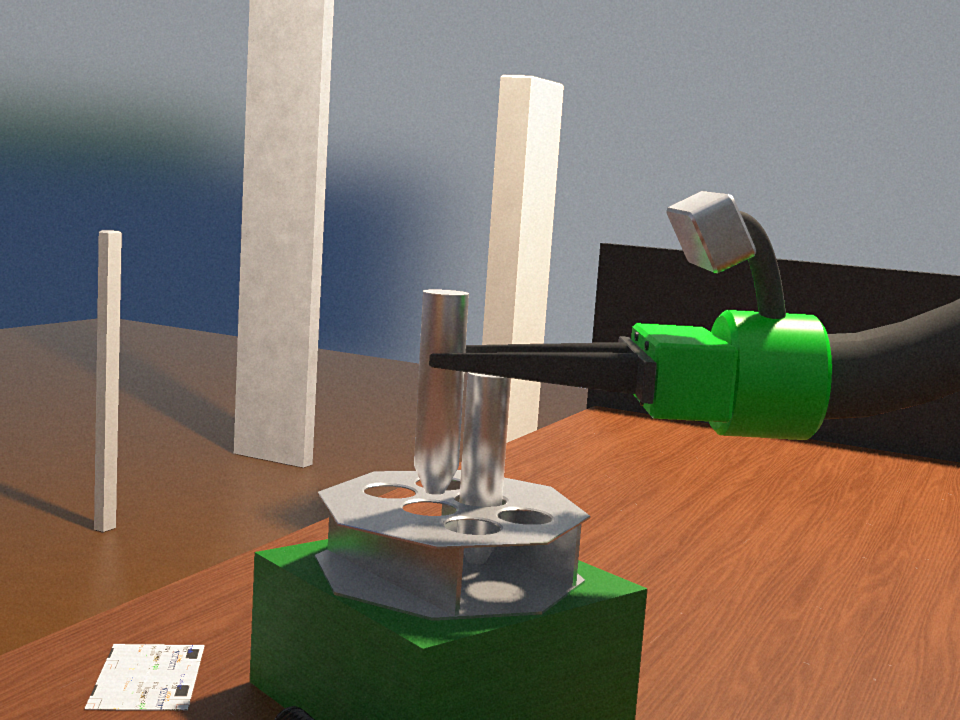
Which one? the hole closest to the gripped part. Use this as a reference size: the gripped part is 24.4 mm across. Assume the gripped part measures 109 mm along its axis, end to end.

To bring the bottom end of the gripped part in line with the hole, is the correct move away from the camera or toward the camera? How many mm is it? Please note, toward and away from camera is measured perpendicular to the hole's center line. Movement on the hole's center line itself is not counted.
1.2 mm away
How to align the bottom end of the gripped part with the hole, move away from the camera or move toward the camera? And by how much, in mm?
1.2 mm away
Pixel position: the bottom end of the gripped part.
x=434, y=491
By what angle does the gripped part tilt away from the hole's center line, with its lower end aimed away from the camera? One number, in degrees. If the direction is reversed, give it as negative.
0
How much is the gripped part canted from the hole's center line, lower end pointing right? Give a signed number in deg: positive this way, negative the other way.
0
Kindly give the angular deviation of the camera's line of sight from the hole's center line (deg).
74
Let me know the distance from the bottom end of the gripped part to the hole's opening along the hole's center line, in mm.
9.2
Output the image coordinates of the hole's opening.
x=429, y=507
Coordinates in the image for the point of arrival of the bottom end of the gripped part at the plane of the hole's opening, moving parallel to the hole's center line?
x=433, y=508
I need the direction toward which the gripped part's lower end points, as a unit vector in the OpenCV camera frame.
[-0.06, 0.99, 0.16]
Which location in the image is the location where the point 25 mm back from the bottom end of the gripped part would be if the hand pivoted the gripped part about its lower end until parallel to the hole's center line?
x=437, y=447
